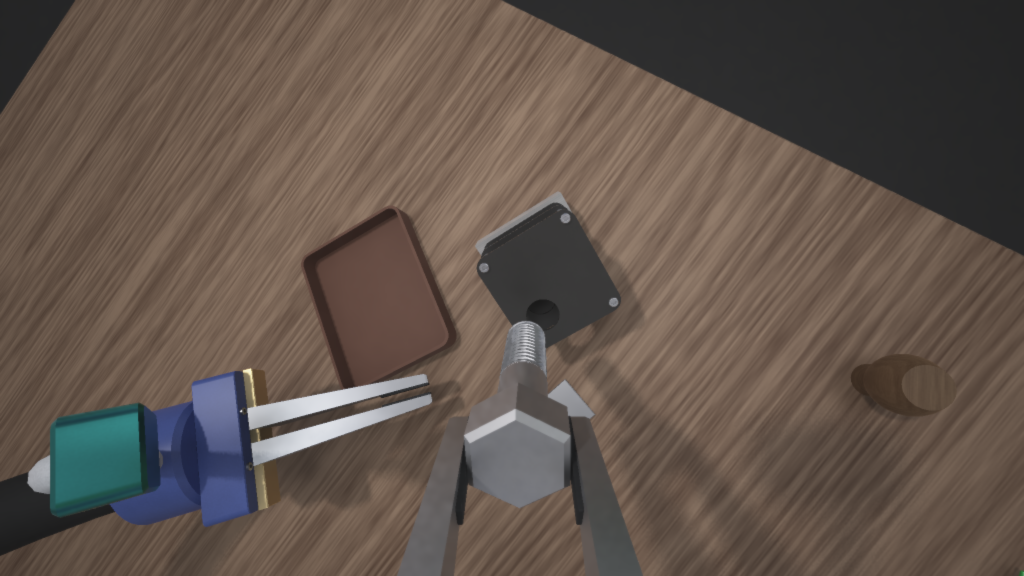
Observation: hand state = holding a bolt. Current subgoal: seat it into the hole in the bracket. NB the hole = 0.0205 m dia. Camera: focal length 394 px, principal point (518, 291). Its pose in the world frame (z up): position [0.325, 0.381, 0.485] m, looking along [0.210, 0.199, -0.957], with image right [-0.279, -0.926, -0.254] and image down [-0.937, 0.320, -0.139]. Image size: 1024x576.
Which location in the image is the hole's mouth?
(542, 315)
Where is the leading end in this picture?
(526, 337)
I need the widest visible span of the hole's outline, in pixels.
34 px
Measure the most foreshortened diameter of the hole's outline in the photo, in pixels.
31 px
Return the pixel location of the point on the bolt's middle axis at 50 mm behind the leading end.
(522, 390)
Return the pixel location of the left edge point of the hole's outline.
(526, 317)
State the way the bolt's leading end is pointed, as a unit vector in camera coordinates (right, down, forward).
[0.05, -0.30, 0.95]
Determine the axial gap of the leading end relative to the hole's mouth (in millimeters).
39 mm
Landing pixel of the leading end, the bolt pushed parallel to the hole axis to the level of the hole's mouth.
(525, 311)
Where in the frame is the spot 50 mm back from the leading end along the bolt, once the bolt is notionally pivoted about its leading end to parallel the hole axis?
(528, 389)
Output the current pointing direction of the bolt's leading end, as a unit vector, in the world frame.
[0.47, 0.05, -0.88]
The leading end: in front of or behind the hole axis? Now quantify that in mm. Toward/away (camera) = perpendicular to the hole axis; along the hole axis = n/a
in front, 4 mm
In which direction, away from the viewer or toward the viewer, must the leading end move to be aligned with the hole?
away
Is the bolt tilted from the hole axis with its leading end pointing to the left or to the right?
right
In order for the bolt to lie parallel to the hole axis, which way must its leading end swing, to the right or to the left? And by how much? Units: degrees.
left, 2.8°
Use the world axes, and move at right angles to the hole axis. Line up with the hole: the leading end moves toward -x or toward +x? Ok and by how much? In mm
-x, 5 mm
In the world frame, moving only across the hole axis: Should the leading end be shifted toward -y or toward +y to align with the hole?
-y
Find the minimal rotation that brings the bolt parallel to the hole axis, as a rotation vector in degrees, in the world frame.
[2, -1, 1]
